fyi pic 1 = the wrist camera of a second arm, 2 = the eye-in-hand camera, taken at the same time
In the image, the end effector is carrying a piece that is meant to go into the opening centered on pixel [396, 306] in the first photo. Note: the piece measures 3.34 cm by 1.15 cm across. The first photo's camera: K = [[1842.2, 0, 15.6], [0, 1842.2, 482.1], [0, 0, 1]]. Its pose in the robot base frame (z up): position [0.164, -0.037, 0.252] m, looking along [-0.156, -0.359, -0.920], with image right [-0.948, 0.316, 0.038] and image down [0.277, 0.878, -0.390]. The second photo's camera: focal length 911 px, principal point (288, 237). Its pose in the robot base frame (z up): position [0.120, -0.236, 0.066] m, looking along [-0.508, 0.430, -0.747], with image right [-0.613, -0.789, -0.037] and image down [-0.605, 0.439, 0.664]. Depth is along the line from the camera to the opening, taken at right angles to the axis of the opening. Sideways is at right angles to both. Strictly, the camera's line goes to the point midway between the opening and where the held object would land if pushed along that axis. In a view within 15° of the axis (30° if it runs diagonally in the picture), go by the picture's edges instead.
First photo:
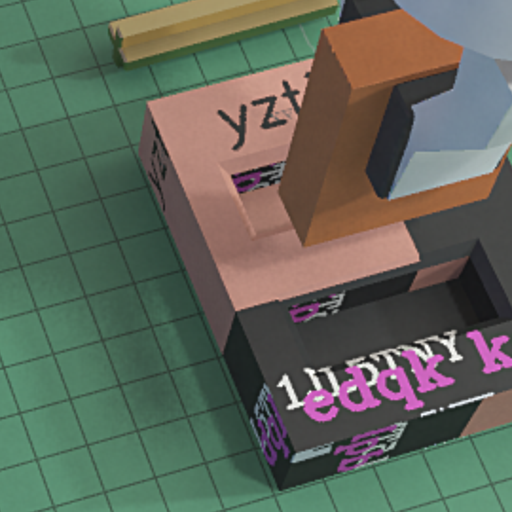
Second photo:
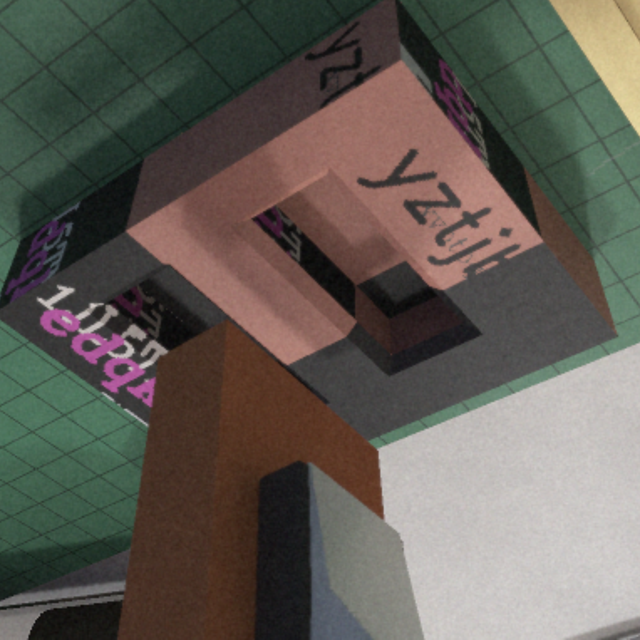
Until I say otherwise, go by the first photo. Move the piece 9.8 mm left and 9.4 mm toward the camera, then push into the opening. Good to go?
Not yet. That move goes the wrong way. Shift the piece 9.8 mm right and 9.4 mm toward the camera. Then push it straight in.
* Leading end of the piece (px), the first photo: (382, 195)
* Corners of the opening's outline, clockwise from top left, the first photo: (289, 301), (472, 250), (502, 311), (317, 365)
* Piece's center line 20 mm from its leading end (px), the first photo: (408, 123)
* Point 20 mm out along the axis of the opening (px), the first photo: (424, 248)
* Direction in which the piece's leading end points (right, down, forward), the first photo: [-0.03, 0.43, 0.90]
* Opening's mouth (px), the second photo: (213, 358)
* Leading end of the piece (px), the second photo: (273, 405)
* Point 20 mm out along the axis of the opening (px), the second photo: (199, 468)
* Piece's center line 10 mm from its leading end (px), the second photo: (272, 467)
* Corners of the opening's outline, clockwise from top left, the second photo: (104, 312), (167, 275), (313, 400), (252, 428)
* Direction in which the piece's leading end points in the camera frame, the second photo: [0.00, -0.65, 0.76]
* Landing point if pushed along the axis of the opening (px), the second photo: (279, 321)
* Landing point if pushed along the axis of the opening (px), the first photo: (362, 242)
